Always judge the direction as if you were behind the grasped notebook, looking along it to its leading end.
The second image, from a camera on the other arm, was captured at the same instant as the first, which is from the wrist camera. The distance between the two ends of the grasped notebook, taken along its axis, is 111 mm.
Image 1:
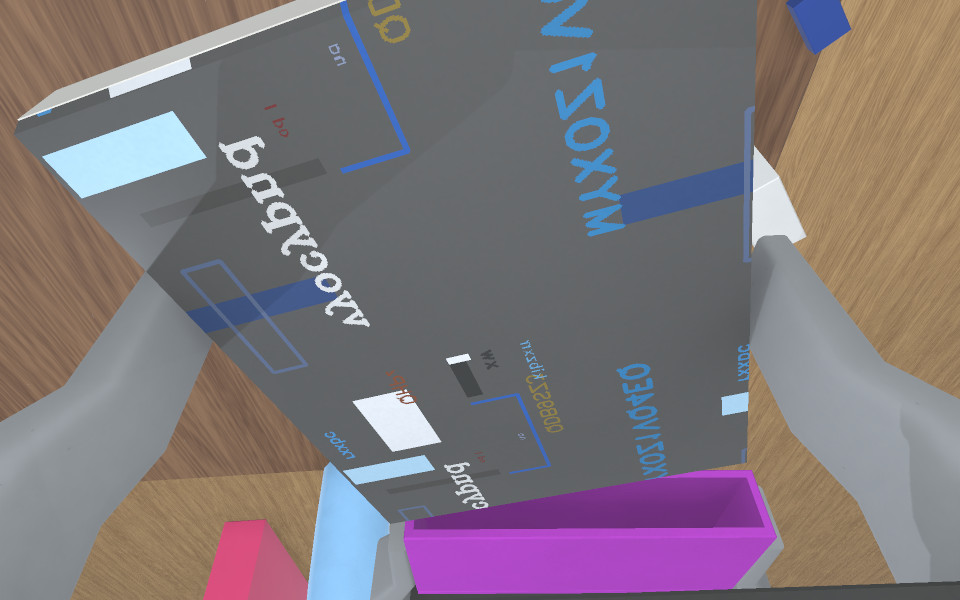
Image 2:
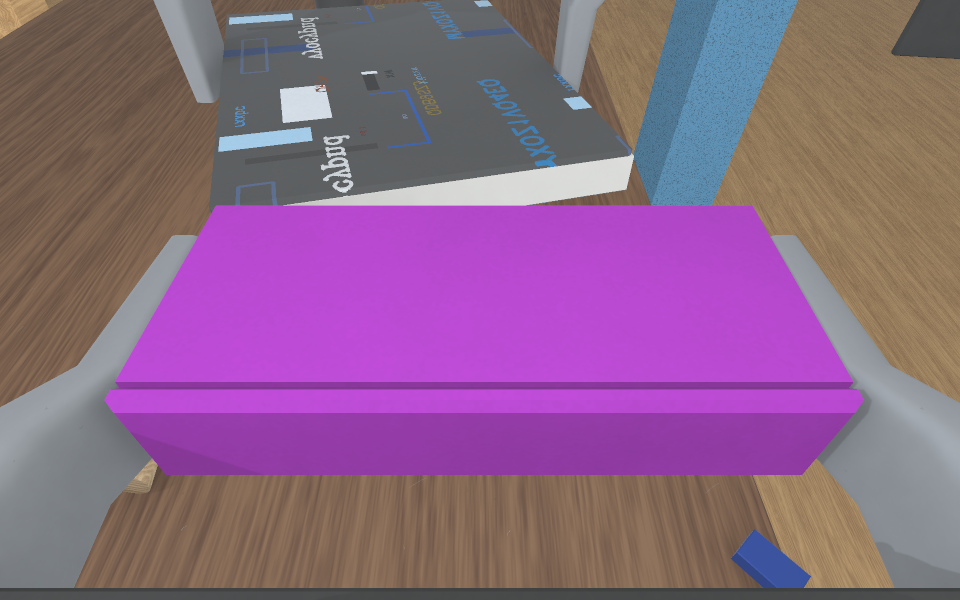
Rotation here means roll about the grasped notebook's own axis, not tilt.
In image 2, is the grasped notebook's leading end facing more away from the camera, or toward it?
toward
